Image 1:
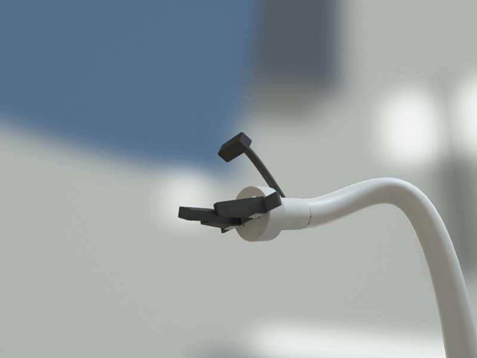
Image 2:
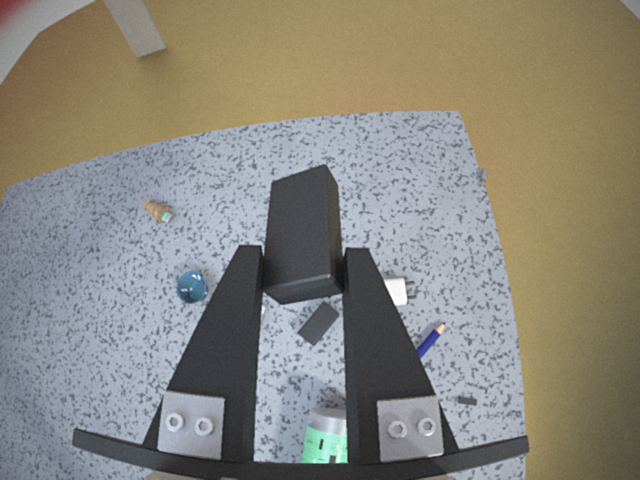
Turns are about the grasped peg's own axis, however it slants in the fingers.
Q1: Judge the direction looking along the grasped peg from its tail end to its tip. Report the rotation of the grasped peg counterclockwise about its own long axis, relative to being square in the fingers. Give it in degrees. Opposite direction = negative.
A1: 27
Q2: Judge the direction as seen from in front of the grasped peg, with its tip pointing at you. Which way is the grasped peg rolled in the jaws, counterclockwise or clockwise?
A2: Clockwise
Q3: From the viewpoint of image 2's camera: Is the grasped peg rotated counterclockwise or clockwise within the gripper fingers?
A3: Counterclockwise
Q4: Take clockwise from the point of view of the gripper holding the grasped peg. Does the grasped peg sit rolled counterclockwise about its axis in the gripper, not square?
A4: Yes
